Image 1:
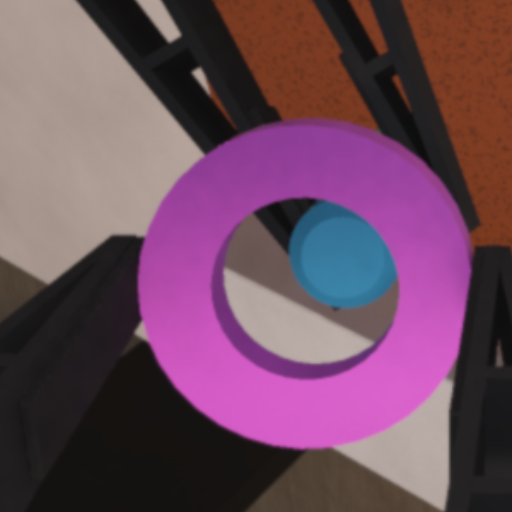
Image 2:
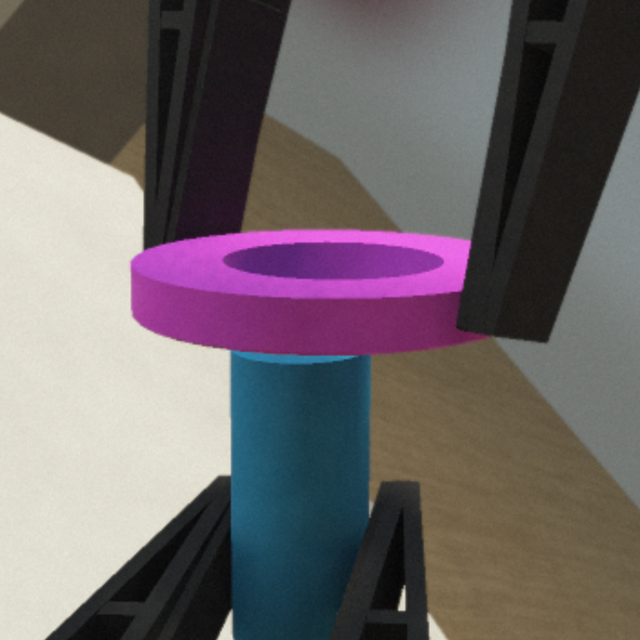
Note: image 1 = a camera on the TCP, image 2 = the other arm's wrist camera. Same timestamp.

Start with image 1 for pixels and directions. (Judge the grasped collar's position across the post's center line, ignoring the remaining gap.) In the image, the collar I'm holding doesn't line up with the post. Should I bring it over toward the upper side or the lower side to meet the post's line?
upper

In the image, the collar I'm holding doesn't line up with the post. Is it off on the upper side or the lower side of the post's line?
lower

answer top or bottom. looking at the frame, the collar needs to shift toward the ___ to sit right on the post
top

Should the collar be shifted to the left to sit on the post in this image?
No

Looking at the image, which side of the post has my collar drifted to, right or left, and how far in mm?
Left, 3 mm

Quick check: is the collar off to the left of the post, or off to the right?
It's off to the left.
